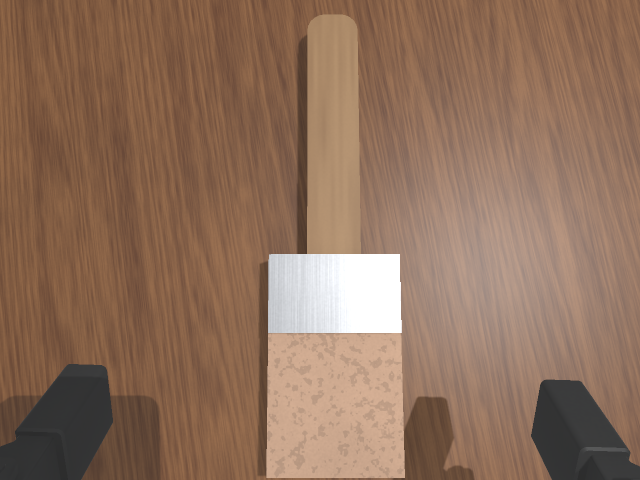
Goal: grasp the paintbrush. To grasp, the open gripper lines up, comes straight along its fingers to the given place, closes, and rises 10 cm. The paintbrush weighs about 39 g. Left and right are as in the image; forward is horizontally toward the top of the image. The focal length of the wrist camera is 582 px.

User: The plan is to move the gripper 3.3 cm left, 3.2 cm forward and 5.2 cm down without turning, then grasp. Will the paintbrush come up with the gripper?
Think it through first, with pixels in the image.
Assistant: Open fingertips: (75, 282) and (375, 291)
Their height above the table: 0.8 cm
Way in: a finger hits the paintbrush at (401, 328).
Answer: No

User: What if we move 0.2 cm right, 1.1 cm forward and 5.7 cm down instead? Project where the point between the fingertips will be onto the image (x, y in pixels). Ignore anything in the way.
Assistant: (328, 349)

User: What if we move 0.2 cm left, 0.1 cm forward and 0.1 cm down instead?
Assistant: (312, 396)

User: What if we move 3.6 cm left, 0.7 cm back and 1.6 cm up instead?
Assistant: (150, 446)

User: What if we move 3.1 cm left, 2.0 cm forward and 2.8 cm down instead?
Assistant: (217, 322)

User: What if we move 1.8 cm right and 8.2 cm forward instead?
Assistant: (390, 80)

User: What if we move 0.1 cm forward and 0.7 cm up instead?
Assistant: (321, 401)

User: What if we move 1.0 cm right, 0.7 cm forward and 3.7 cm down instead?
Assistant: (354, 365)
